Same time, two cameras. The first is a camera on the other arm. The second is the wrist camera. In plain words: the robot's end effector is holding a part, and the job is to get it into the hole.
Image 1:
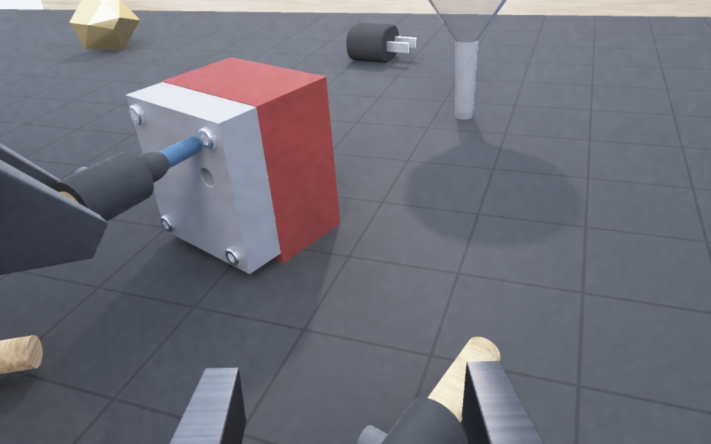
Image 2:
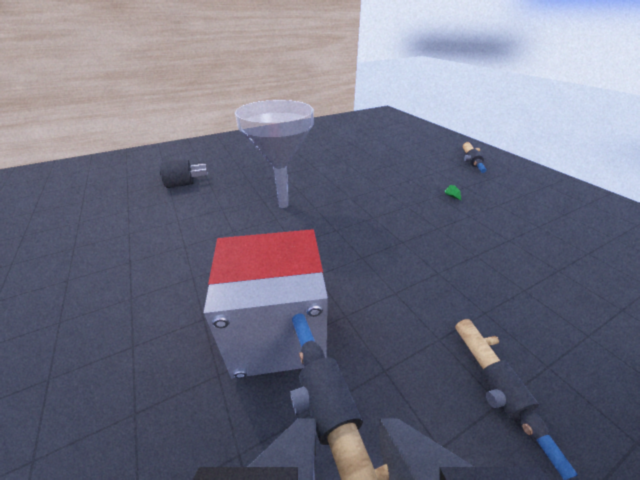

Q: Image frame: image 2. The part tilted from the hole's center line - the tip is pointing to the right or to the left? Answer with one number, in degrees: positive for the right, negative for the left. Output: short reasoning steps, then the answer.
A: Tip at (298, 317)
50 mm back along its center line: (349, 452)
If it were straight, that would be at (314, 466)
The difference has a component of 36.6 px to the right
At about 3.56 px/mm, that's 36.6 / 3.56 = 10.3 mm
Its tail end leans asin(10.3 / 50) = 12° that way, so its tip points to the left
Answer: -12

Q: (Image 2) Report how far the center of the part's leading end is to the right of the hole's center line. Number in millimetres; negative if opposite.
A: -0.3

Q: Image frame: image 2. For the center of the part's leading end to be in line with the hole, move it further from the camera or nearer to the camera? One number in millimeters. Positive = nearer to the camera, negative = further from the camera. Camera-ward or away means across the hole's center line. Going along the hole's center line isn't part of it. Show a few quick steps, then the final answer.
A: Image 2: tip at (298, 317), hole at (300, 331)
Image 1: tip at (194, 144), hole at (207, 177)
Let g be the gap along the axis, d the offset away from image 2's camera, and s the offset to the right in image 2
s ≈ -0.3 mm
In image 2 it looks -5.4 mm out along the axis: 0.84 g + 0.55 d = -5.4
In image 1 it looks -10.4 mm across the axis (down is positive): 0.88 d + 0.48 s = -10.4
Solving: g = 1.2 mm, d = -11.7 mm
Answer: -11.7

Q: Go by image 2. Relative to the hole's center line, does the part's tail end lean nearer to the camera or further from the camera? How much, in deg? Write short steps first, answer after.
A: If it were straight, the part would be seen about 54° from end-on
It's seen about 52° from end-on
Its tail end leans 54 - 52 = 2° nearer to the camera, so its tip points further from the camera
Answer: 2 deg nearer
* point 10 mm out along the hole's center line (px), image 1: (180, 190)
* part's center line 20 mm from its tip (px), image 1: (145, 169)
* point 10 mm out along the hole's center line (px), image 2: (302, 352)
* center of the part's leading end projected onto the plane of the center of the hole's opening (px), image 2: (297, 315)
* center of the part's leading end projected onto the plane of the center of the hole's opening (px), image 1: (198, 142)
